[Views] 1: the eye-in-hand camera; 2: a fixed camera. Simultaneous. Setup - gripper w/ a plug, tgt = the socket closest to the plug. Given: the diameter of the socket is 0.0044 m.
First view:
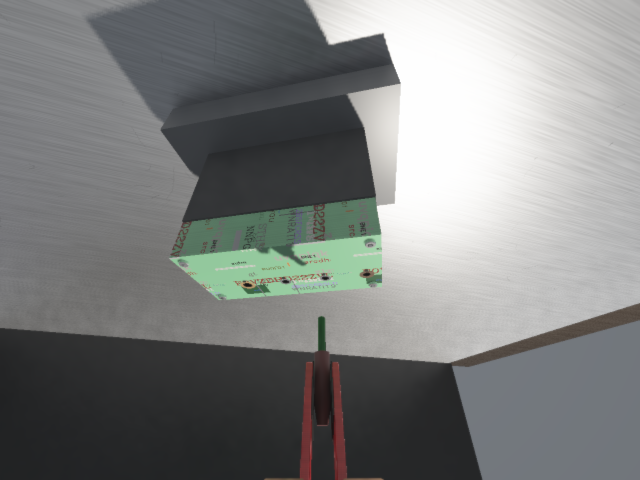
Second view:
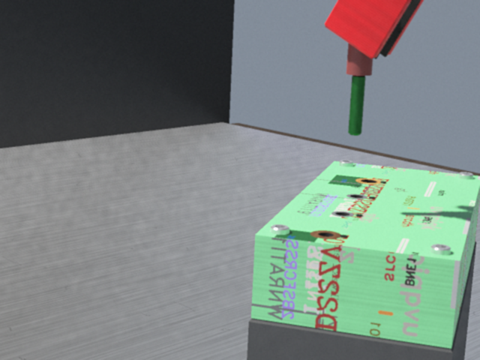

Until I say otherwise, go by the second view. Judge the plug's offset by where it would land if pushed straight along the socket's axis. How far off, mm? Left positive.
-1.9 mm
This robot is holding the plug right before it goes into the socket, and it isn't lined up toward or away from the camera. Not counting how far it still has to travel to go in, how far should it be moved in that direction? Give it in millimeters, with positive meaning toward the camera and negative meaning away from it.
+1.8 mm
